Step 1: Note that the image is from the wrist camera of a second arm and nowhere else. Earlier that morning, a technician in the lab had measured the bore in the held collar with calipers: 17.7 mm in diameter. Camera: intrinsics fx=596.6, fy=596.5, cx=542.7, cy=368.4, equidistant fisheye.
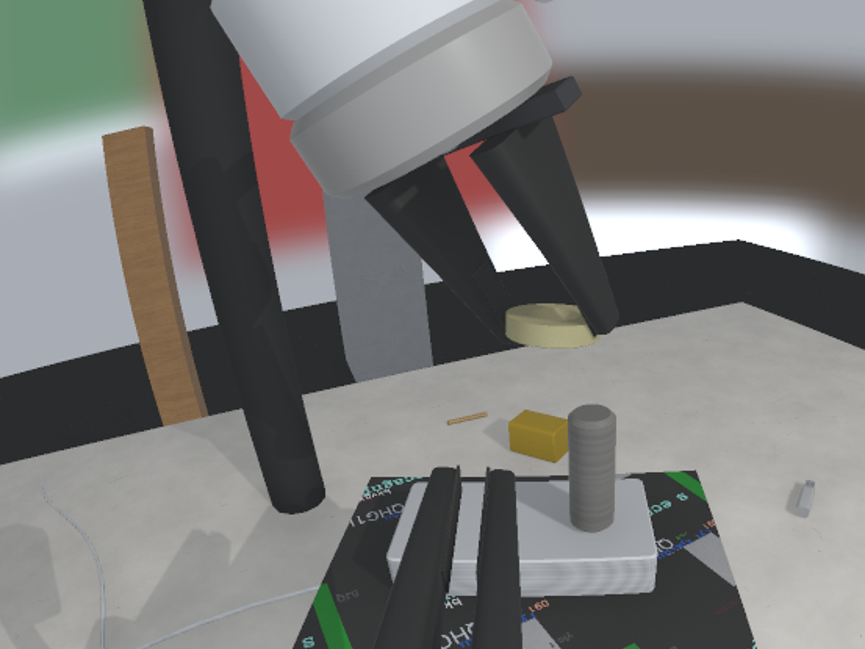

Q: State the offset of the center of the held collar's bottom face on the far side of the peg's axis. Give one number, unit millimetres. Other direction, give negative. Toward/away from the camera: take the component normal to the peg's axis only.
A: 9.0

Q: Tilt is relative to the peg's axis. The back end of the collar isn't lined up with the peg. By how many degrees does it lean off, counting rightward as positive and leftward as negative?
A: +4°

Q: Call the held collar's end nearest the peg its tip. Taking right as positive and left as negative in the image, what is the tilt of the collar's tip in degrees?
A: -4°

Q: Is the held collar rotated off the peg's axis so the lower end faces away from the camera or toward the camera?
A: toward

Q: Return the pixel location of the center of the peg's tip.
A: (591, 412)

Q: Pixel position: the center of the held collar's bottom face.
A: (552, 335)

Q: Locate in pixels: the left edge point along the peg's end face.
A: (572, 413)

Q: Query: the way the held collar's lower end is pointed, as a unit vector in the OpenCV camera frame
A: [-0.04, 0.95, 0.32]

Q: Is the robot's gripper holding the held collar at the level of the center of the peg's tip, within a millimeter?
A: no

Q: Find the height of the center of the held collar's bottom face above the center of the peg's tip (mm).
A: 25.0 mm

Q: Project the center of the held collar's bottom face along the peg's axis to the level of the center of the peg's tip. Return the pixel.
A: (555, 401)
